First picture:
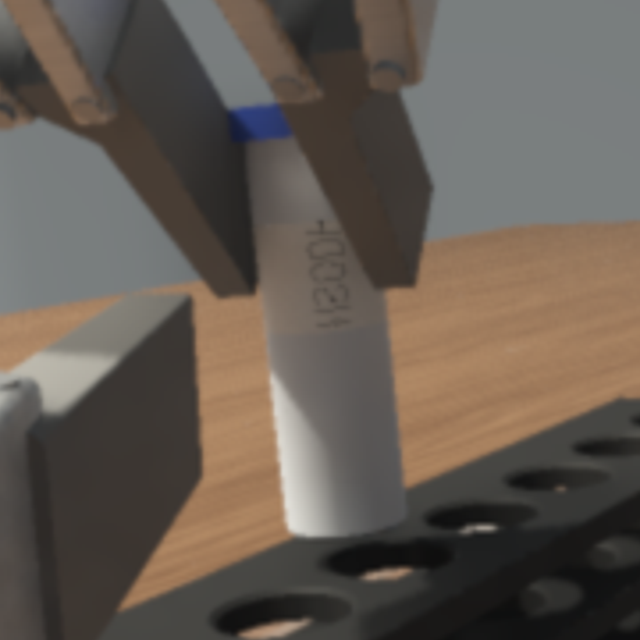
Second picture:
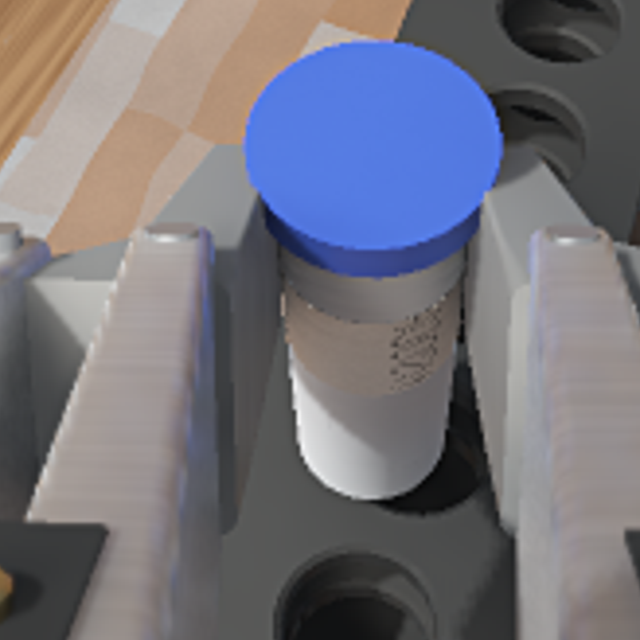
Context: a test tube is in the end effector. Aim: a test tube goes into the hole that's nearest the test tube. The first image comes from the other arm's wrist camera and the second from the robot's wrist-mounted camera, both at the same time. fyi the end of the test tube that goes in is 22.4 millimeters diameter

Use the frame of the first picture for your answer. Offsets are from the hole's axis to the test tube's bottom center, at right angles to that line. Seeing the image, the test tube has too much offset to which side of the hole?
The left
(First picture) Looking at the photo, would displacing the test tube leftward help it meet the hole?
No
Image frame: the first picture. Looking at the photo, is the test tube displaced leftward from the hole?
Yes
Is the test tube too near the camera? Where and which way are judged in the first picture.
No
